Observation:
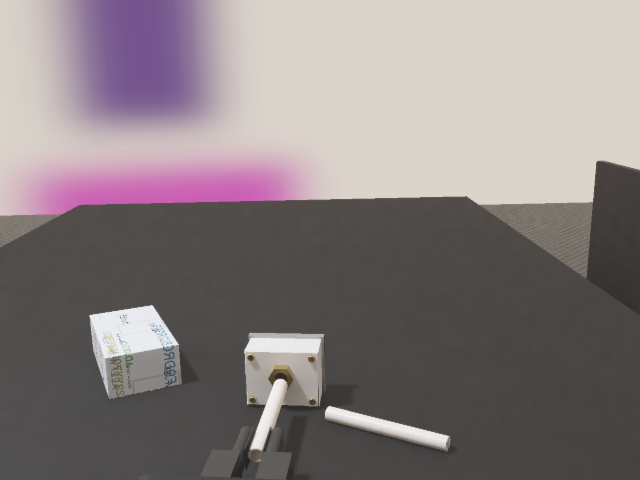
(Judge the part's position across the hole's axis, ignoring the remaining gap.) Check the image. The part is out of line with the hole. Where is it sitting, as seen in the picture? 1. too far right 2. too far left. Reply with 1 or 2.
1
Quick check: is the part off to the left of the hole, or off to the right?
It's off to the right.
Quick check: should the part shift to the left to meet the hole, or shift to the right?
It should shift to the left.
